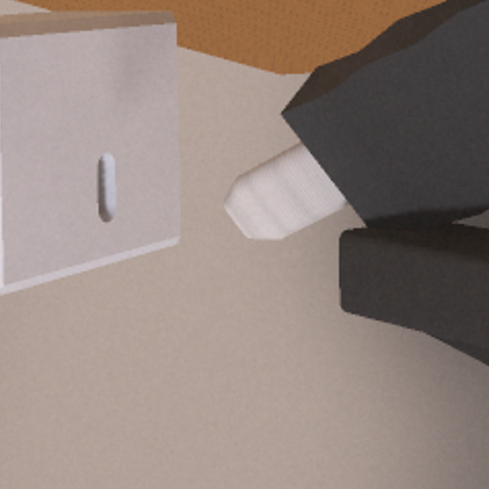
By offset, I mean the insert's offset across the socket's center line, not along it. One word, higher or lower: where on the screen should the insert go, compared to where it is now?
higher
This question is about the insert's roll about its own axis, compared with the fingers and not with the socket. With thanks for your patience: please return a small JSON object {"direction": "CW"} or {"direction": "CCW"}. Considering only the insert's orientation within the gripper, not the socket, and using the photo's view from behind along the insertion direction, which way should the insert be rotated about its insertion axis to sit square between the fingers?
{"direction": "CW"}
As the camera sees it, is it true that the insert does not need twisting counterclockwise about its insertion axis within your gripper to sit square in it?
Yes
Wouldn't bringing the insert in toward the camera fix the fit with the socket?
No
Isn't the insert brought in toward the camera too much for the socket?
Yes
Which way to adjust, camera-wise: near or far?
Far.
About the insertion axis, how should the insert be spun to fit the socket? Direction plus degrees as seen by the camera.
CW 21°
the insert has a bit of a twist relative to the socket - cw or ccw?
ccw
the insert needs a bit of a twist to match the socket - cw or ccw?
cw
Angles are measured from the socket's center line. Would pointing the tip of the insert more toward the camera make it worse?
No
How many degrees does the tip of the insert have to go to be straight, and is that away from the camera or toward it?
9°, toward the camera
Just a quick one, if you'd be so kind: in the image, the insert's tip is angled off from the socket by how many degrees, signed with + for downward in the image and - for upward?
+28°
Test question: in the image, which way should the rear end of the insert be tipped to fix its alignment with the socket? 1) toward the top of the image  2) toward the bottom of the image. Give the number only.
2
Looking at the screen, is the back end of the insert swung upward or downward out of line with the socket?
upward
